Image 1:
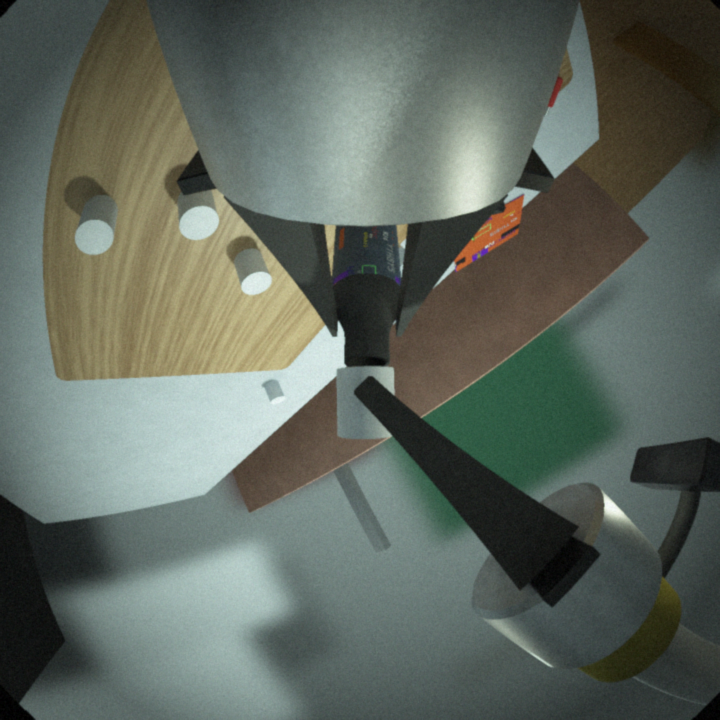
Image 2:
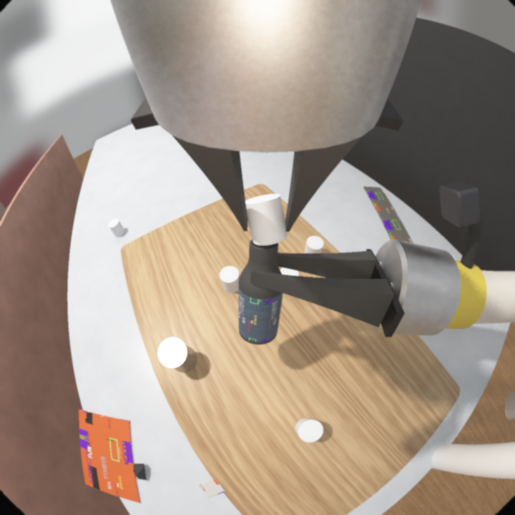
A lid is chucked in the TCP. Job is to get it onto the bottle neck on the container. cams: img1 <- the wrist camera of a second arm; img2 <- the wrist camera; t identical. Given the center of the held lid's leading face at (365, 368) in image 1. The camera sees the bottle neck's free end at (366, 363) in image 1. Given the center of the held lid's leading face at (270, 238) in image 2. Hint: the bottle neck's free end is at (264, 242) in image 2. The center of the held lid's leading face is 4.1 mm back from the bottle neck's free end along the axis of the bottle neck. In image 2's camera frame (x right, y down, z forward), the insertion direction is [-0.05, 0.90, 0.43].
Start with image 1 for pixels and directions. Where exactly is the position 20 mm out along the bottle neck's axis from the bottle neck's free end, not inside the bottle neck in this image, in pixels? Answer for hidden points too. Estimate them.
(367, 403)
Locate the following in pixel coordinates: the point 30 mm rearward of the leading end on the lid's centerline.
(366, 432)
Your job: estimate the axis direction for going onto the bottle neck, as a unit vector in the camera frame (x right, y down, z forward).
[0.00, -0.92, 0.39]
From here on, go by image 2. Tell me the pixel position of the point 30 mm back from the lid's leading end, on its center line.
(262, 200)
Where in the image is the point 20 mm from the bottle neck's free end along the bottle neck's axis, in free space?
(265, 218)
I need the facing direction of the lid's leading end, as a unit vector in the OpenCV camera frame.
[0.21, 0.90, 0.39]
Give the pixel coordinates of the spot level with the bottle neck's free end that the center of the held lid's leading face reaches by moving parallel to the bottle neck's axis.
(269, 243)
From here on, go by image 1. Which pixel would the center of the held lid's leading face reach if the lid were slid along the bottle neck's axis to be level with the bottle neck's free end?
(365, 360)
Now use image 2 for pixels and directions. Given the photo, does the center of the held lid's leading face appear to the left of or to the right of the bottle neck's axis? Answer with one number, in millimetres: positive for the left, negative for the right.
-4.6
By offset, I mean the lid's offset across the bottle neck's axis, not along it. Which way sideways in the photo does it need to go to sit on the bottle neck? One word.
left
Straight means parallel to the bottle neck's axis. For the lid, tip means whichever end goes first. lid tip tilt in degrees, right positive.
15.1
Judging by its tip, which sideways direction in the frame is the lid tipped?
Right
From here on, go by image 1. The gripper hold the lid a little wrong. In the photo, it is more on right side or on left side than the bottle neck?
Left side
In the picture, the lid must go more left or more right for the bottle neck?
More right
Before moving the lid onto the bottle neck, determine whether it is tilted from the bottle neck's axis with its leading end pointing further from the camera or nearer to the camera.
nearer
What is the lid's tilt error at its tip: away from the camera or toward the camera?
The tip is off by 15.2° toward the camera.
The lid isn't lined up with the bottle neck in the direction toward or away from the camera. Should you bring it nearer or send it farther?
Farther
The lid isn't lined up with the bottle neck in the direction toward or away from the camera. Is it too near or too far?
Too near
